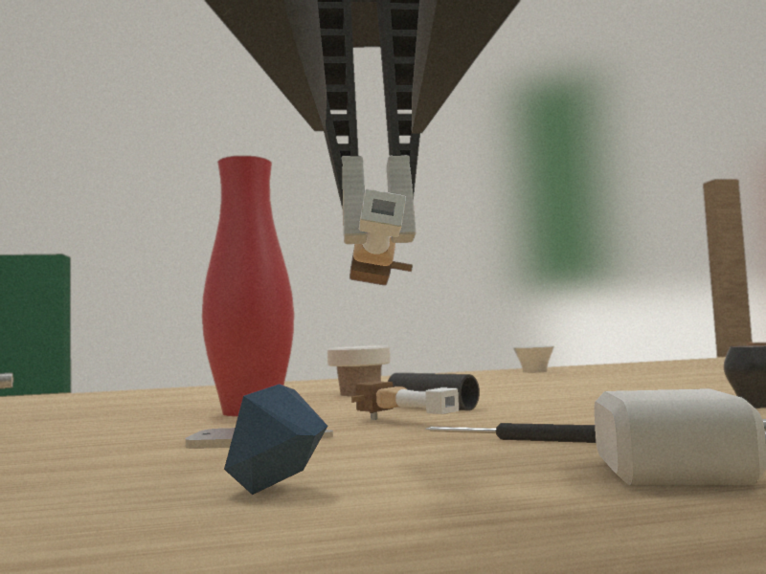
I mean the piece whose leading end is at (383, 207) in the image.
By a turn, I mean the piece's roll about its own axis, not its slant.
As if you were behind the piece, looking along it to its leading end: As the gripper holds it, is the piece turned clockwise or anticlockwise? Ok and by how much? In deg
anticlockwise, 12°

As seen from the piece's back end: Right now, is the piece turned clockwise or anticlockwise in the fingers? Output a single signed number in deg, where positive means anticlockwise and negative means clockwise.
12

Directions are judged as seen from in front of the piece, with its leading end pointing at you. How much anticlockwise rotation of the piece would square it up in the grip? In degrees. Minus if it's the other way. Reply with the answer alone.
12

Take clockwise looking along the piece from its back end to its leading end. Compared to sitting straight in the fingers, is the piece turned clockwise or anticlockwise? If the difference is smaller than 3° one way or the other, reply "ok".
anticlockwise
